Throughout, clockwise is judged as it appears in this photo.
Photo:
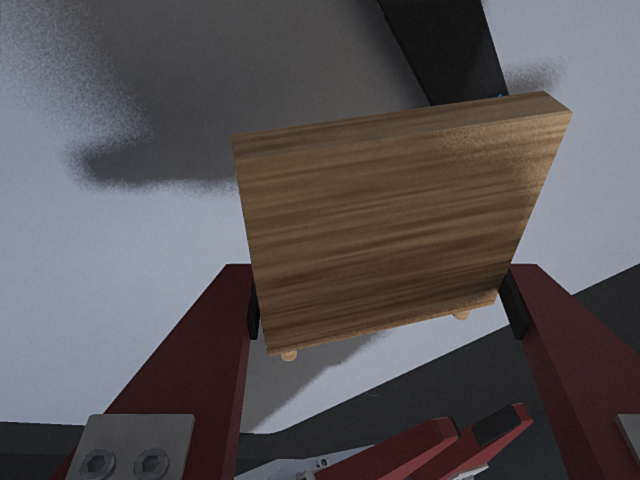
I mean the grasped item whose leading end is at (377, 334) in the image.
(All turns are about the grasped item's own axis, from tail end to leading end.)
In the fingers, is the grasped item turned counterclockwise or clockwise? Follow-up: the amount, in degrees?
15° counterclockwise

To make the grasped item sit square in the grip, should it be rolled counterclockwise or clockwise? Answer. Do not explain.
Clockwise

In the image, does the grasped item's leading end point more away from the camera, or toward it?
Away
